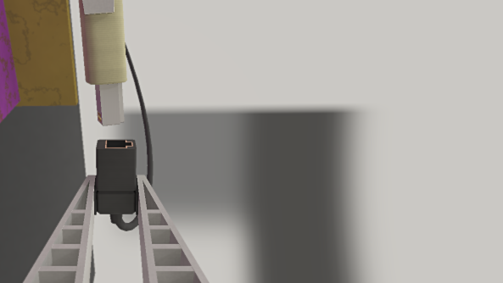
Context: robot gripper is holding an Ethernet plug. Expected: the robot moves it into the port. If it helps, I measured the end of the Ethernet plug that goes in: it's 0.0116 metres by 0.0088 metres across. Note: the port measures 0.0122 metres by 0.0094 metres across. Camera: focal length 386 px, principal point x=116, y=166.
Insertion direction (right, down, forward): [0.00, 0.96, 0.29]
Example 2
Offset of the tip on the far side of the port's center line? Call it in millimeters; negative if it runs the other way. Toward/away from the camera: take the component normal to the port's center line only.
1.9
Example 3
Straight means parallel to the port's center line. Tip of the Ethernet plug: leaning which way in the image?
Right
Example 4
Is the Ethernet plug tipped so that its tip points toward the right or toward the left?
Its tip points toward the right.
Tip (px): x=108, y=122
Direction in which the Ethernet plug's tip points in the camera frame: [0.07, 0.96, 0.29]
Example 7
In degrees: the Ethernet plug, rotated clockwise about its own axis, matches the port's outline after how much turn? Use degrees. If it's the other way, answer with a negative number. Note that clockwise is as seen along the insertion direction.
11
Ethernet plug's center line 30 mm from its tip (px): x=102, y=39
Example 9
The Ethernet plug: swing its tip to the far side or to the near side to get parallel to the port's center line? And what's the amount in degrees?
0°
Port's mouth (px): x=116, y=144
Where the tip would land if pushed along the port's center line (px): x=108, y=142
